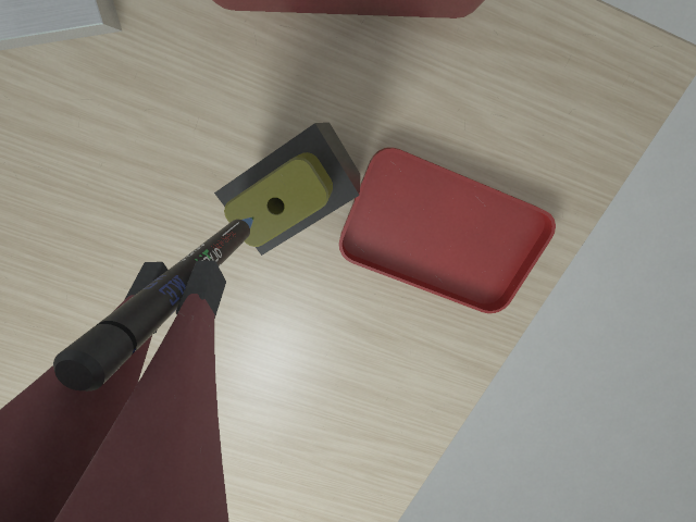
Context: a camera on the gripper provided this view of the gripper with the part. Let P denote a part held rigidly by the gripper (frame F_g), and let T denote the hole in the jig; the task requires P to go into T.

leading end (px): [253, 217]
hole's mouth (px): [275, 206]
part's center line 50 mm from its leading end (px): [194, 269]
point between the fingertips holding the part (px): [186, 271]
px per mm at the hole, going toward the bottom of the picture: 2.1
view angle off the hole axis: 19 degrees
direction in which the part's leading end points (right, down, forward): [0.04, -0.37, 0.93]
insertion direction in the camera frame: [0.04, -0.37, 0.93]
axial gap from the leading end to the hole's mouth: 35 mm

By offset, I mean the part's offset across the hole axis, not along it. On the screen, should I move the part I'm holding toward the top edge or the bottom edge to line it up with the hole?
bottom

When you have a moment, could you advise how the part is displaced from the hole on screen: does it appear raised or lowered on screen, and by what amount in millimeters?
Raised, 3 mm

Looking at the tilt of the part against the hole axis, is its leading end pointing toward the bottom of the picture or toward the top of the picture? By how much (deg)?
0 degrees

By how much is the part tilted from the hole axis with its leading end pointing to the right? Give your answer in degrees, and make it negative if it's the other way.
0

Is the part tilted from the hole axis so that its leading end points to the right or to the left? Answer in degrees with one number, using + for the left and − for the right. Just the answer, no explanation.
0
